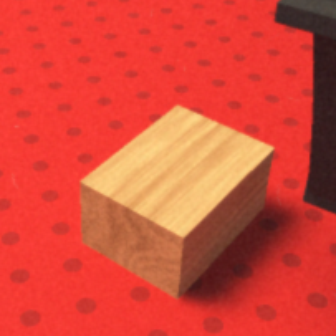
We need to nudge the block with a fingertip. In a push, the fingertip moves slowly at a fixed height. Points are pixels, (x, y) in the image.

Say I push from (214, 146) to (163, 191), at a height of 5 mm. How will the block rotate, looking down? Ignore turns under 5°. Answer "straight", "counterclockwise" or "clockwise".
counterclockwise
